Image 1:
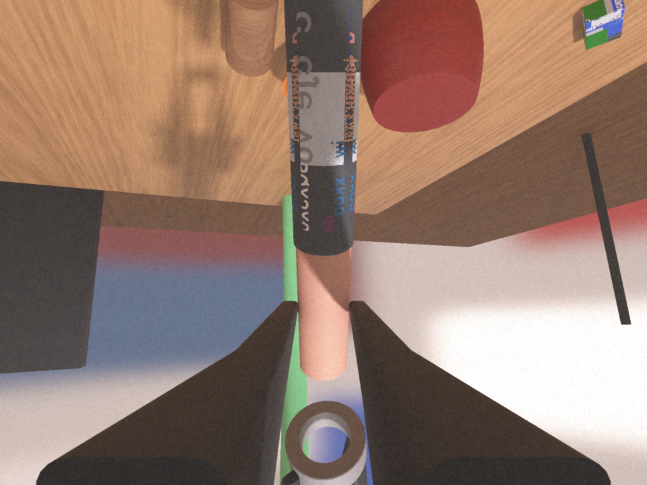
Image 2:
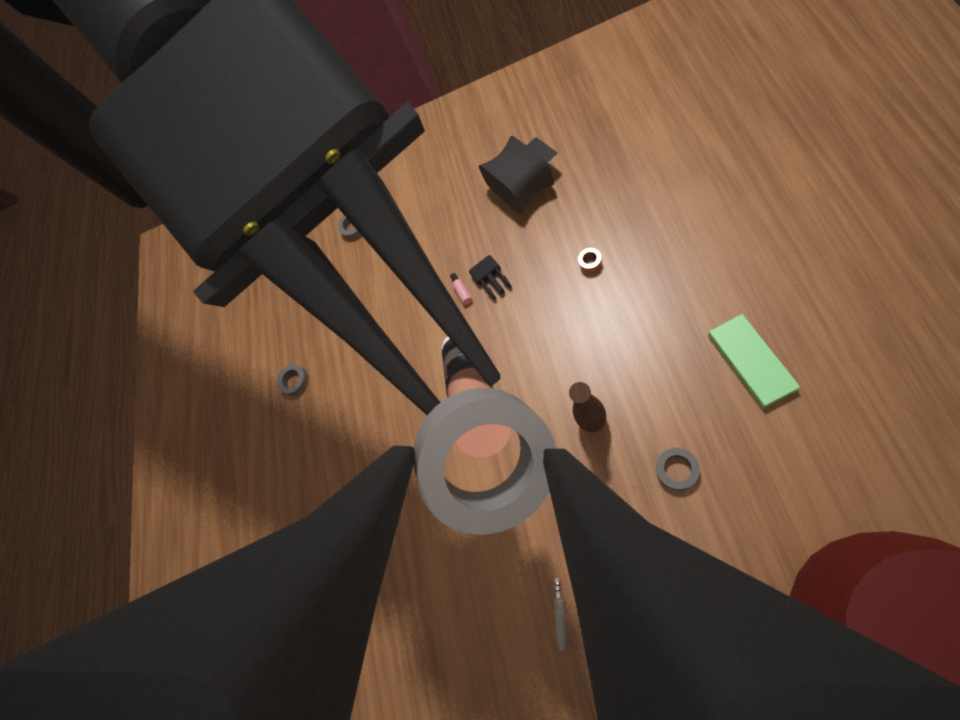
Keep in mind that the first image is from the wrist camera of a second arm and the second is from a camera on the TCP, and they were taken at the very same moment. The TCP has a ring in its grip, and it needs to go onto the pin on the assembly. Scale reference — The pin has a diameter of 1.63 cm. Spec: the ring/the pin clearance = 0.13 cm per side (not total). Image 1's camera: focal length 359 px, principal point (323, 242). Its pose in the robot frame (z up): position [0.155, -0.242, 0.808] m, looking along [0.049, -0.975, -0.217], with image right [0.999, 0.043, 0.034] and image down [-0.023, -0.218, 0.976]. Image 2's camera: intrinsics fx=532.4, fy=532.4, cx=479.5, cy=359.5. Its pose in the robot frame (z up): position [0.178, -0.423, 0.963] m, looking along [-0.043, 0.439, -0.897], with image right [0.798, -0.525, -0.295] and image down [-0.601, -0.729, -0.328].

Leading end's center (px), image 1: (325, 436)
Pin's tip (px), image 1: (323, 362)
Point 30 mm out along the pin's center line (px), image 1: (323, 422)
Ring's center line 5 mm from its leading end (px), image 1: (326, 444)
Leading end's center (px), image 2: (479, 452)
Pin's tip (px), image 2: (481, 429)
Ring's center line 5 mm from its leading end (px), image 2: (484, 460)
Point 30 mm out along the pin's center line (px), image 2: (494, 472)
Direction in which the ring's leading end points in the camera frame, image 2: [-0.22, -0.19, 0.96]
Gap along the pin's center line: 30.0 mm
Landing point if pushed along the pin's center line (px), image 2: (469, 413)
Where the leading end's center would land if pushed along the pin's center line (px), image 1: (325, 375)
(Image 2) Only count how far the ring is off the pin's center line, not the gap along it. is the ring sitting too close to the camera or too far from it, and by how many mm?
too close to the camera, 5.6 mm
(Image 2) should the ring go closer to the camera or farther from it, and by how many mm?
farther from the camera, 5.6 mm
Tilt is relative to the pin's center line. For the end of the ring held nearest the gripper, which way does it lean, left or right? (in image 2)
right
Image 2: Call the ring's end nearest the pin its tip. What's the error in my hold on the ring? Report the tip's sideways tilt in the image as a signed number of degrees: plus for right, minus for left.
-7°
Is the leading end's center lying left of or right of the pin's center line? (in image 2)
Left
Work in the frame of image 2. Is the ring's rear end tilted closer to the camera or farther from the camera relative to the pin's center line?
Farther
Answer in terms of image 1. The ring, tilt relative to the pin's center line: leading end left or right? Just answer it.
Left
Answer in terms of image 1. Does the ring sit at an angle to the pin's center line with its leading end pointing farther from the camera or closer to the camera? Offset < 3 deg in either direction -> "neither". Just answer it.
Closer
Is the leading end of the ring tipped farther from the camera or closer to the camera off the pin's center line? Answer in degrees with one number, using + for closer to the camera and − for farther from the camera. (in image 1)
5
